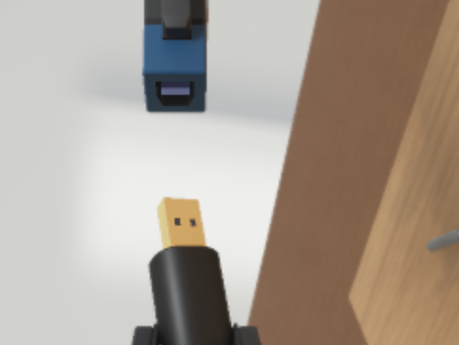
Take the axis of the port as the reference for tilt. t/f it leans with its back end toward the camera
false

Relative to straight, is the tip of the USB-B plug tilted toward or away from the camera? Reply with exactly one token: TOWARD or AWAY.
TOWARD

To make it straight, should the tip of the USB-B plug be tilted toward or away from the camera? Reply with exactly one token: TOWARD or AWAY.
AWAY

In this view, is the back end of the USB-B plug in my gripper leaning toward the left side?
No

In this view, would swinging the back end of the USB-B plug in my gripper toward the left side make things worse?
No

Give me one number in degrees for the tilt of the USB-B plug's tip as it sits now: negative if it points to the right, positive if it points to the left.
+9°

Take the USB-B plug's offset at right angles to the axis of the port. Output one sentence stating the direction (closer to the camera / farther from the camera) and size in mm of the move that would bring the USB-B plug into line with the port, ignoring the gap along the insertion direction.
Move it 1.3 mm closer to the camera.

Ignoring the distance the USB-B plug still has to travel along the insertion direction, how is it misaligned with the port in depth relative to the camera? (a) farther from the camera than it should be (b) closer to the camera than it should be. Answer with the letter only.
a

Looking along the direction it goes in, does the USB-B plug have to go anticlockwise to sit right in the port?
Yes

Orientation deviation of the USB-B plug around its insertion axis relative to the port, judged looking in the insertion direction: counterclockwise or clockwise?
clockwise

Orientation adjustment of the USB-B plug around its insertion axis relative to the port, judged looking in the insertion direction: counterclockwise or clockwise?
counterclockwise
